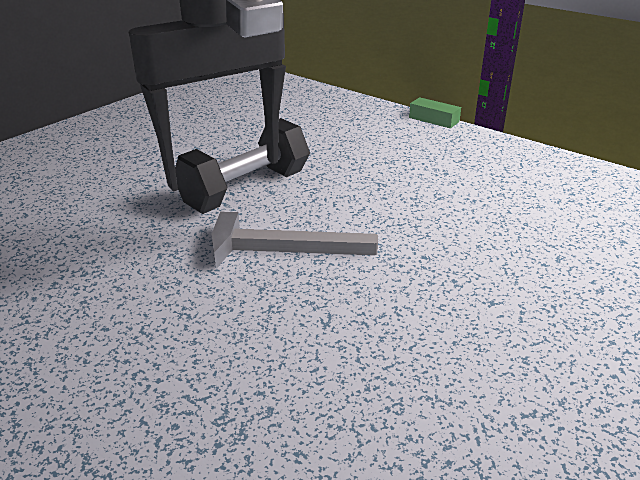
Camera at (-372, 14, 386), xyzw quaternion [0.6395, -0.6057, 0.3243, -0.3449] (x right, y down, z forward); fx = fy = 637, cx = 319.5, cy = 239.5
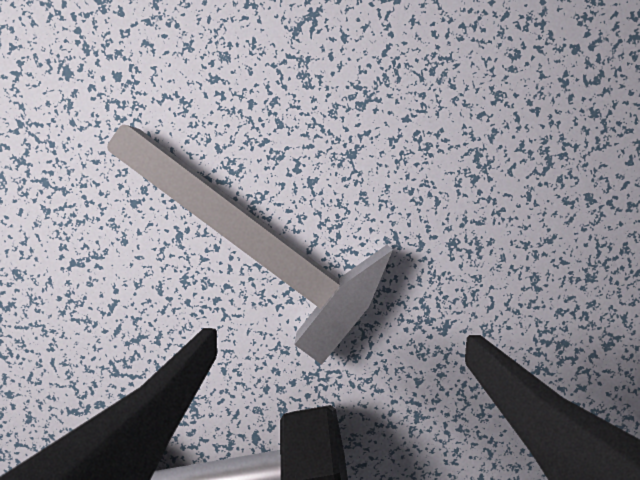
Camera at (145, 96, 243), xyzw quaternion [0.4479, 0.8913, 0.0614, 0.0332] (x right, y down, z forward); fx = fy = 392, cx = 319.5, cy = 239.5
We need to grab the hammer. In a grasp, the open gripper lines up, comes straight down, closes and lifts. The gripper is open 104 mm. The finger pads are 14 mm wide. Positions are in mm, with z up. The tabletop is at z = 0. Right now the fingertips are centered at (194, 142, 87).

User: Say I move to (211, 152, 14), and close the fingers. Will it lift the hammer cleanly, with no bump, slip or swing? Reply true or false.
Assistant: true

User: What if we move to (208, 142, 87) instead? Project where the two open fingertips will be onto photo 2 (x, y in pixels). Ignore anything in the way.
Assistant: (197, 368) and (443, 375)

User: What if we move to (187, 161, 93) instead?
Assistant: (259, 361) and (516, 368)
